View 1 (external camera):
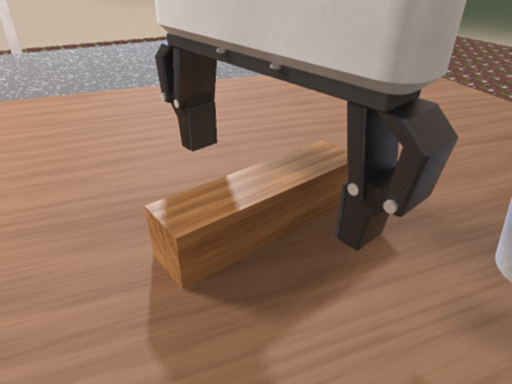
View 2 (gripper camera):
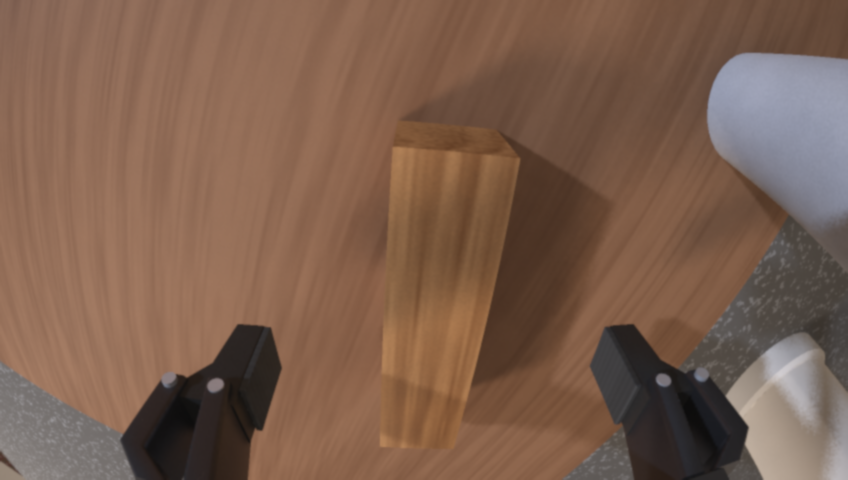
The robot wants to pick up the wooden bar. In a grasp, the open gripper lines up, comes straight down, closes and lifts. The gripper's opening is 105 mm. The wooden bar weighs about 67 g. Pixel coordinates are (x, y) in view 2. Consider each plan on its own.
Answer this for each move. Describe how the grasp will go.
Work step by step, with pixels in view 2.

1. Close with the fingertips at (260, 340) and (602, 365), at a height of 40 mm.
Way in: clear.
Between the pads: nothing. They close 10 mm short of it.
Answer: The fingers miss it, and close on air.

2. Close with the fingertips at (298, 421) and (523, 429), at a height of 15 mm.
Way in: clear.
The fingers overlap it by 16 mm from their tips.
They only catch its edge, so the first finger pushes it aside.
Answer: A finger catches its edge, and pushes it aside.
